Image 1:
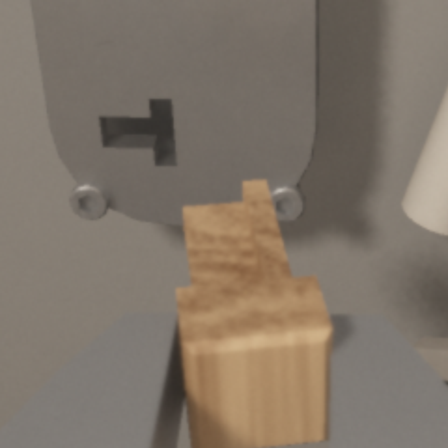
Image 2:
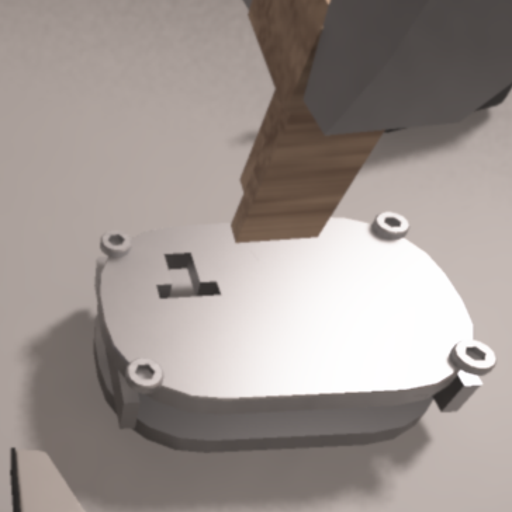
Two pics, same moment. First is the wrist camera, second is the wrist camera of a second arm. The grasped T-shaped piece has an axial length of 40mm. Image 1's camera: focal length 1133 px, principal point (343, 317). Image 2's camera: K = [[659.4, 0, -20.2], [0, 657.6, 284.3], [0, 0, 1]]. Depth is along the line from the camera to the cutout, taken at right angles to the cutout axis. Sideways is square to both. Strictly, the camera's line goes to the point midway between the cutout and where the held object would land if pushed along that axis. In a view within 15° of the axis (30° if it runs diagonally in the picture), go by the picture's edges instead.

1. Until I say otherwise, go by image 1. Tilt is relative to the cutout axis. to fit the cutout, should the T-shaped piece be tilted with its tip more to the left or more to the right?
right
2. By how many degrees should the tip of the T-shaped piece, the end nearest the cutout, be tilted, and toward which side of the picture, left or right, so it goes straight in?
10° to the right
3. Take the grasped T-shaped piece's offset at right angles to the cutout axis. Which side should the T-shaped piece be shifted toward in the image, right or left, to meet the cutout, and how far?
Left, 16.1 mm
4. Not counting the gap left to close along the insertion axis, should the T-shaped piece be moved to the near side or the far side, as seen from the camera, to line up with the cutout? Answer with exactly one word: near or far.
far
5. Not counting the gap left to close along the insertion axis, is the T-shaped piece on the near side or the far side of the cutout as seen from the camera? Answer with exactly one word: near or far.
near
